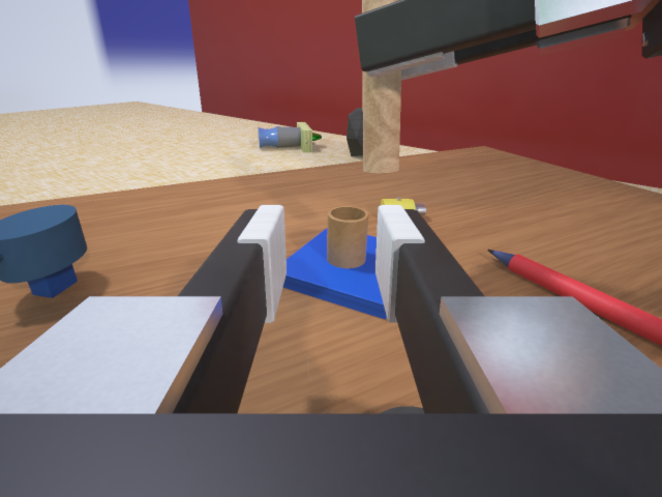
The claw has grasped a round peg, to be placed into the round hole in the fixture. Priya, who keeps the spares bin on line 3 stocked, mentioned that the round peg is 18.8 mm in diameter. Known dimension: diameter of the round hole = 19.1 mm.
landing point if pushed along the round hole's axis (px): (377, 211)
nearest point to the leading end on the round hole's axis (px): (350, 171)
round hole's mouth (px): (348, 213)
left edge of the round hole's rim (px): (330, 212)
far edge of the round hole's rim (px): (349, 207)
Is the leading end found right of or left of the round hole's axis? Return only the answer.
right
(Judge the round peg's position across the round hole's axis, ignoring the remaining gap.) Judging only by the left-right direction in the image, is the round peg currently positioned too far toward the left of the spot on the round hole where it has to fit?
No
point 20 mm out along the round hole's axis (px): (349, 177)
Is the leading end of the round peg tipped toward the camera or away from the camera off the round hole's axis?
toward
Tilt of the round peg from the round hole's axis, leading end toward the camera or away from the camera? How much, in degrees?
toward, 6 deg
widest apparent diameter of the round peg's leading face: 36 px
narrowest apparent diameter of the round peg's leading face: 6 px
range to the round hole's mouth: 21.5 cm
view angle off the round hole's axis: 68 deg
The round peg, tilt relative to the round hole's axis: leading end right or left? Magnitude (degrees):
right, 4 deg
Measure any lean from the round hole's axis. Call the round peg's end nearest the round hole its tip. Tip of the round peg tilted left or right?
Right
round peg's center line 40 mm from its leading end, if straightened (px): (387, 88)
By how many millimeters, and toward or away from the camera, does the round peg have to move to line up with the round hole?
5 mm toward the camera.
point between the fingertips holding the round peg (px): (377, 51)
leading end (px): (381, 170)
